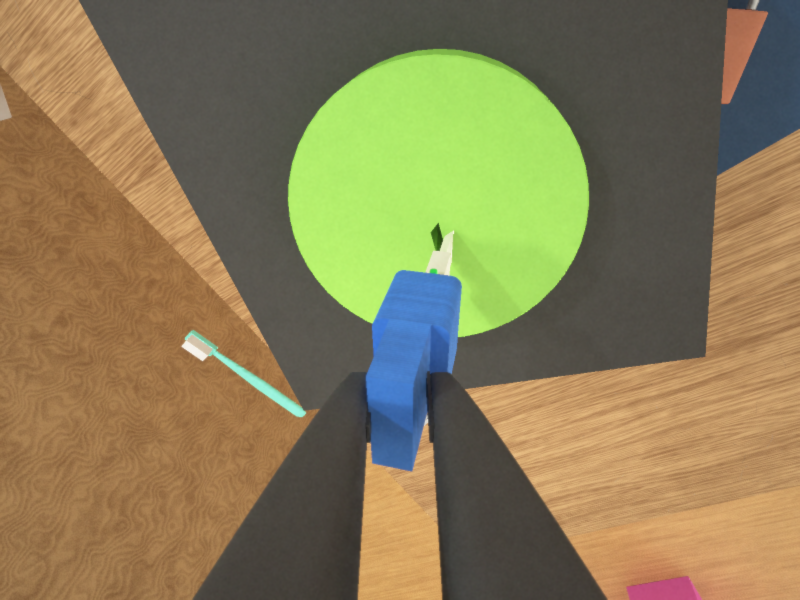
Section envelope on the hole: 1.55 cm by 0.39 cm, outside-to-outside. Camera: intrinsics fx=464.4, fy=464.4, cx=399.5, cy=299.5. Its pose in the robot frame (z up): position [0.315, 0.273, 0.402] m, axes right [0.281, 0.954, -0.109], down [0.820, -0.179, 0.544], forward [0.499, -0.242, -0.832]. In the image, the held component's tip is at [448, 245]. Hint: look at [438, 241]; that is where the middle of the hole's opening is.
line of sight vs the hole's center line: 26 degrees
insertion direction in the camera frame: [0.11, -0.54, 0.83]
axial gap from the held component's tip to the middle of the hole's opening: 0 mm
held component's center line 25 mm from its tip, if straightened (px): [446, 279]
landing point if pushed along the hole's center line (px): [448, 245]

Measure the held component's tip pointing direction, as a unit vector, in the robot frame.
[0.00, 0.13, -0.99]

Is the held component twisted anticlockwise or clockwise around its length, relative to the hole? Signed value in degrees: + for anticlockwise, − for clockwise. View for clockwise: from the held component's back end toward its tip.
-16

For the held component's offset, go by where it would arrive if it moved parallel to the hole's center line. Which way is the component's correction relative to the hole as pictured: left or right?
Left

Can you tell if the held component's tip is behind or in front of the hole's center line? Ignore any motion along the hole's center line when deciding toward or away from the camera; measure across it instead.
behind

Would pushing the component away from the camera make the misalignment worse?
Yes

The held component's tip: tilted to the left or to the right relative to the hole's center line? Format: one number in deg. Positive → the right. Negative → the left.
7

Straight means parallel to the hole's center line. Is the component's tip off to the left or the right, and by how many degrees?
The right, 7°

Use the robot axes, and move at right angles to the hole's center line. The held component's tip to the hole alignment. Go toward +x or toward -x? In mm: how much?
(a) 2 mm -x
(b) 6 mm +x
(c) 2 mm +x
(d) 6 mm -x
a

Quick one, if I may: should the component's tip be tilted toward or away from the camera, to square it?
Away

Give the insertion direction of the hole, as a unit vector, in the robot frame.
[0.00, 0.00, -1.00]

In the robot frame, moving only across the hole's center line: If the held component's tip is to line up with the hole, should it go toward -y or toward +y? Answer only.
-y

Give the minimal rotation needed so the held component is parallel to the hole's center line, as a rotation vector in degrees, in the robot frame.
[-8, 0, 0]
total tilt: 8 degrees
